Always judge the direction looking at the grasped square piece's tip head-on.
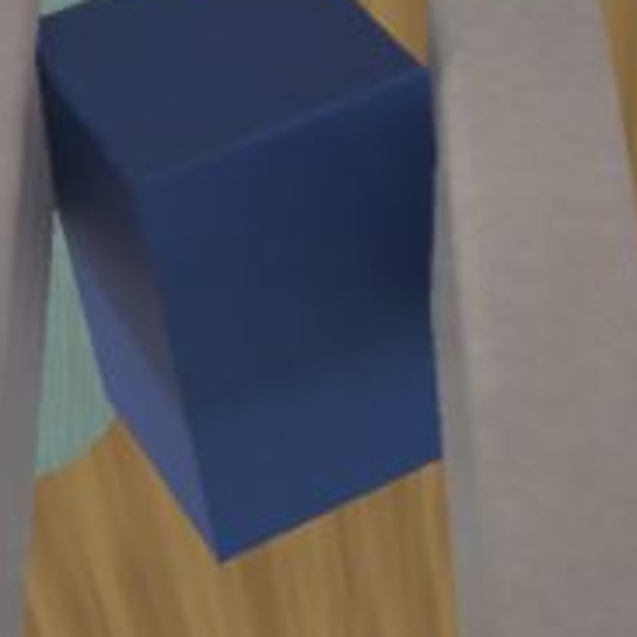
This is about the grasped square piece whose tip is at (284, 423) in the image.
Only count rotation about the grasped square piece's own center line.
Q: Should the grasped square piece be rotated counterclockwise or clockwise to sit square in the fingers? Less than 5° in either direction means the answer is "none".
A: counterclockwise
